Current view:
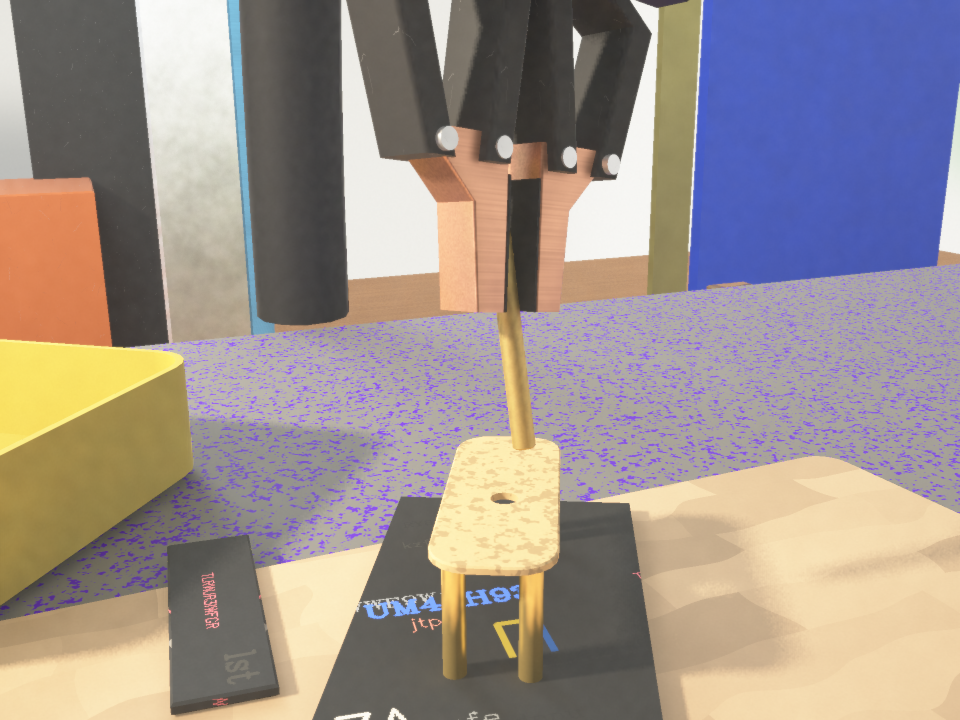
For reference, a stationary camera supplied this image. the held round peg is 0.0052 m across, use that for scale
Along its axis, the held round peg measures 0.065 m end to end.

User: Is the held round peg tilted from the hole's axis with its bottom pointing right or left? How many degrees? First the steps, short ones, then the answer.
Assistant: Bottom at (524, 447)
30 mm back along its center line: (508, 315)
If it were straight, that would be at (525, 317)
The difference has a component of 16.6 px left
At about 4.6 px/mm, that's 16.6 / 4.6 = 3.6 mm
Its upper end leans asin(3.6 / 30) = 7° that way, so its bottom points right
So: 7° right

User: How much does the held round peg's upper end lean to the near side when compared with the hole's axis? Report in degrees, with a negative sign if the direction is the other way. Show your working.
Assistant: If it were straight, the held round peg would be seen about 69° from end-on
It's seen about 76° from end-on
Its upper end leans 76 - 69 = 7° to the far side, so its bottom points to the near side
So: -7

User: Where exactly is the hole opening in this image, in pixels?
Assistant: (504, 498)

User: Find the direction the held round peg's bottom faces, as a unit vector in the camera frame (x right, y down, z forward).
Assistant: [0.12, 0.98, 0.14]

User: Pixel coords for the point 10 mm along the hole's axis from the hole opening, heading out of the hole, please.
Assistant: (504, 457)

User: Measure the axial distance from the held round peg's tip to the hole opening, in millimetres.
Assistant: 12.3

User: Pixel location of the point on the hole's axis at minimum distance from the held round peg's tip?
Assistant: (504, 447)

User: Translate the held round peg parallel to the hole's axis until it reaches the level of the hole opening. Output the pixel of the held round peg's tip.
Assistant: (524, 498)
